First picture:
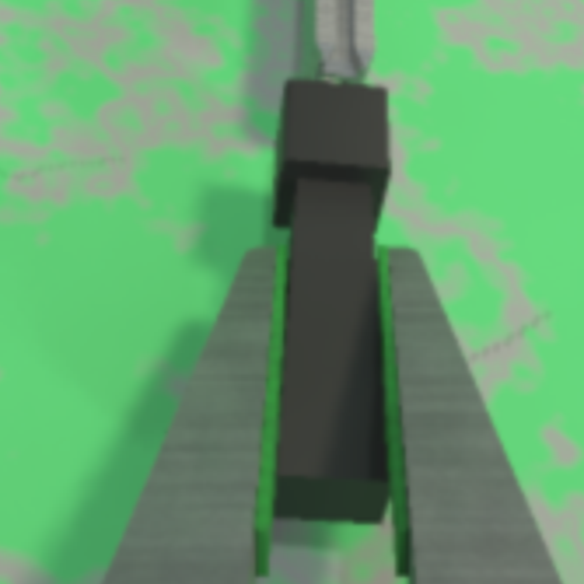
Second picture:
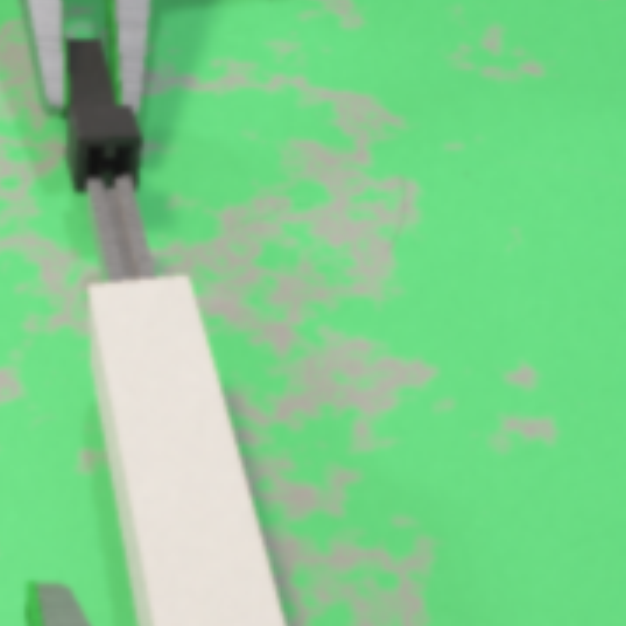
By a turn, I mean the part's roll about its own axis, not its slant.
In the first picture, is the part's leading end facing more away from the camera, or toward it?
away
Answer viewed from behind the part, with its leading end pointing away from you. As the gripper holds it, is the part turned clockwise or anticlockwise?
clockwise
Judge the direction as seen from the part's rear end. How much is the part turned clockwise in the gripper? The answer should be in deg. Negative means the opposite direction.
8
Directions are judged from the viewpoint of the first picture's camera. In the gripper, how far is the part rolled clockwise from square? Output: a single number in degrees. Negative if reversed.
8
